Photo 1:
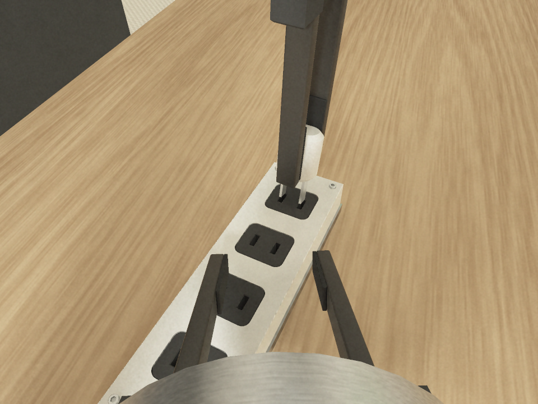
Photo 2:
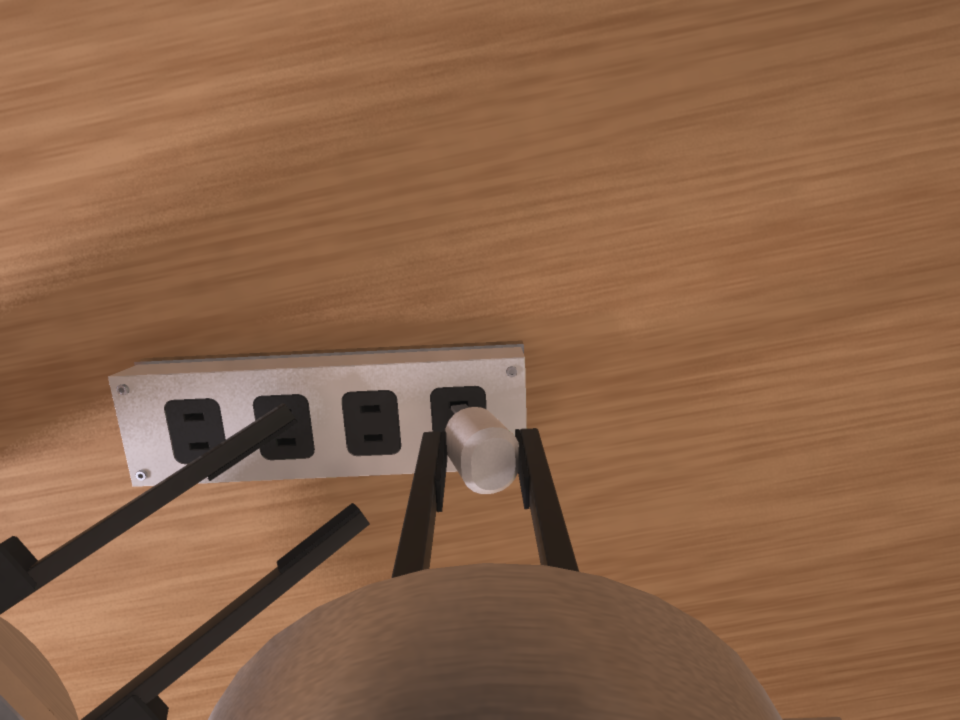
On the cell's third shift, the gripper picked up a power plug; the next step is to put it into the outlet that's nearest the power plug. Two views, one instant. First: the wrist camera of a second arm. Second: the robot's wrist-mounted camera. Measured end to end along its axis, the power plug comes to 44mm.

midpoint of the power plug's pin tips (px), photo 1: (291, 198)
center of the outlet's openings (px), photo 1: (291, 200)
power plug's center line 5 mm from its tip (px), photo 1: (292, 191)
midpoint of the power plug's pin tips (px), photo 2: (458, 421)
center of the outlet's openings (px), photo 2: (459, 419)
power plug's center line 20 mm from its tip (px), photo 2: (472, 438)
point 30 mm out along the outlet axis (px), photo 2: (456, 449)
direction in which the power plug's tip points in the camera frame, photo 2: [-0.29, -0.21, 0.93]
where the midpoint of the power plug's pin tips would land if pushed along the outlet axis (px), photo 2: (459, 419)
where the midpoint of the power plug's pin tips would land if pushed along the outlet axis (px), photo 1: (291, 200)
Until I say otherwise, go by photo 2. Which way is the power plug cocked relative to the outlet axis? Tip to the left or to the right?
left
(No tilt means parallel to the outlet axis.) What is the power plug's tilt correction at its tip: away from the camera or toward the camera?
The tip needs 3° toward the camera.
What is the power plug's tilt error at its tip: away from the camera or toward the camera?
The tip is off by 3° away from the camera.
